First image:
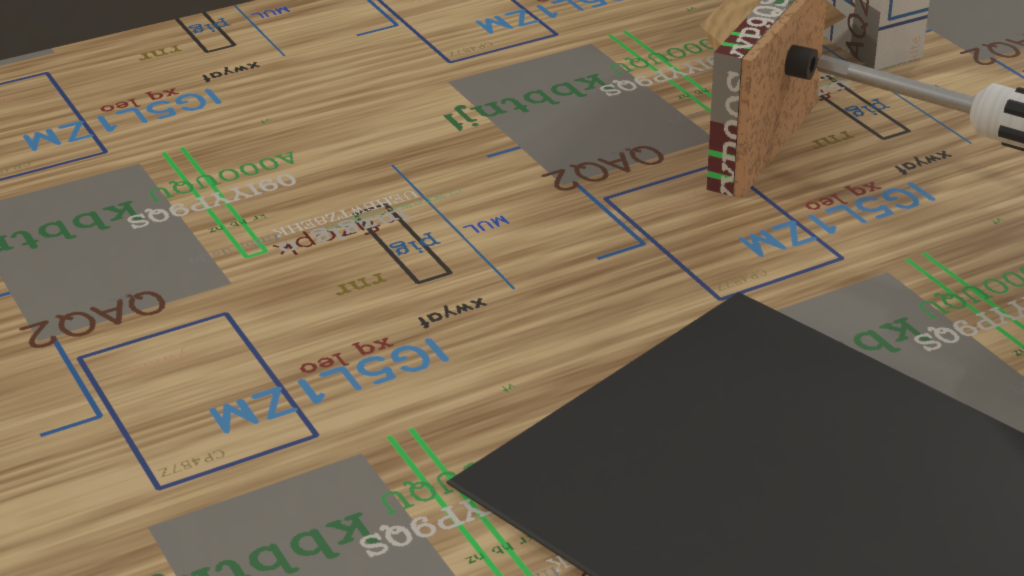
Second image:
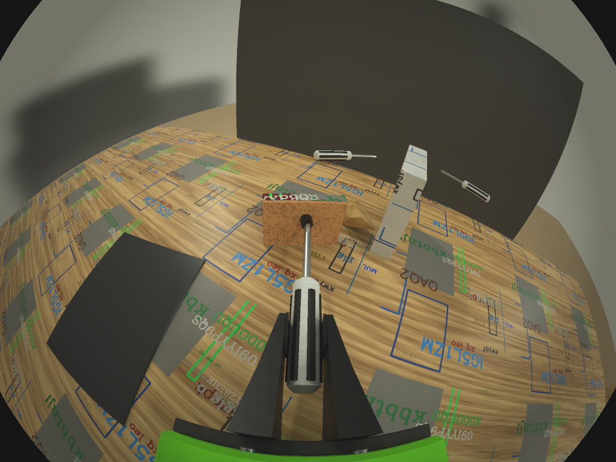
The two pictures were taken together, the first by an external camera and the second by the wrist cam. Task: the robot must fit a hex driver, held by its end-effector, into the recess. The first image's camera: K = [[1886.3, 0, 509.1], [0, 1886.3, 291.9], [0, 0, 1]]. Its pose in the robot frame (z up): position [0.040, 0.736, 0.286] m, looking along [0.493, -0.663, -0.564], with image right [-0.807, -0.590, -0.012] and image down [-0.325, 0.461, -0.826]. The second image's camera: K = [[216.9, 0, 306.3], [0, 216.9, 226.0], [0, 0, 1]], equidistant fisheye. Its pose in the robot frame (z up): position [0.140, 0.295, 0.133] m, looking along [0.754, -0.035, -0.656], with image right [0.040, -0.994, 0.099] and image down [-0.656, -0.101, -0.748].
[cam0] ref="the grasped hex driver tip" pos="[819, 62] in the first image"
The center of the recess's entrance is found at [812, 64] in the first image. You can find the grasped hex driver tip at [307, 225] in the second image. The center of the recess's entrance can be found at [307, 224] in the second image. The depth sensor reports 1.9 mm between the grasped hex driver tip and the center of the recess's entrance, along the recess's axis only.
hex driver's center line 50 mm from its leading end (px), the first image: [980, 107]
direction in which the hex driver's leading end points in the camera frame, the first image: [-0.82, -0.31, 0.48]
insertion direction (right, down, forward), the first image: [-0.89, -0.25, 0.39]
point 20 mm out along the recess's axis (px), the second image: [310, 244]
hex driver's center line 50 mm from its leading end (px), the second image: [306, 283]
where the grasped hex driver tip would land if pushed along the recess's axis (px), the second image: [307, 223]
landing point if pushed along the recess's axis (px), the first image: [813, 61]
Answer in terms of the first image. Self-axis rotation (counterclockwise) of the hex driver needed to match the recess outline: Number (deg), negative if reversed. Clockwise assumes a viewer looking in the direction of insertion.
-3
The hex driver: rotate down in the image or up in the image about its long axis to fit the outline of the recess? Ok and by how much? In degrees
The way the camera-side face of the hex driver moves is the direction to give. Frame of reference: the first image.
up, 3°
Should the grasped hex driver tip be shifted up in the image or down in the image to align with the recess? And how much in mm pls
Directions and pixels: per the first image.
down, 1 mm
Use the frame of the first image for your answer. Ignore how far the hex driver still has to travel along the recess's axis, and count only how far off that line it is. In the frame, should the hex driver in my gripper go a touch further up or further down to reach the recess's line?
down
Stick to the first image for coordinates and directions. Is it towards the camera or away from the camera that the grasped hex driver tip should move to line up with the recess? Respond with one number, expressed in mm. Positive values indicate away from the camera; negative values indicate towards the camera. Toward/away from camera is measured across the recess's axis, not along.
0
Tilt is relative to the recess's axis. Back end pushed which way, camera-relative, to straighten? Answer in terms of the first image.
Away from the camera.
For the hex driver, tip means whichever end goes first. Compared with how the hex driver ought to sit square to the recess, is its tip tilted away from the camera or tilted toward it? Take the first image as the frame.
Away from the camera
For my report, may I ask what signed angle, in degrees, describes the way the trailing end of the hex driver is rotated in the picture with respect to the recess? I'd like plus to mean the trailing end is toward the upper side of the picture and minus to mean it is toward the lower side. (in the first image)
-3°
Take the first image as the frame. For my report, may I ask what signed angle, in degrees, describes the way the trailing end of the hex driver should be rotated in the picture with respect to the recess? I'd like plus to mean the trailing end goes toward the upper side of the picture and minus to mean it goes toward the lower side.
+3°
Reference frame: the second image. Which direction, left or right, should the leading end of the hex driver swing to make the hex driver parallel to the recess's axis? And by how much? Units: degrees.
left, 7°
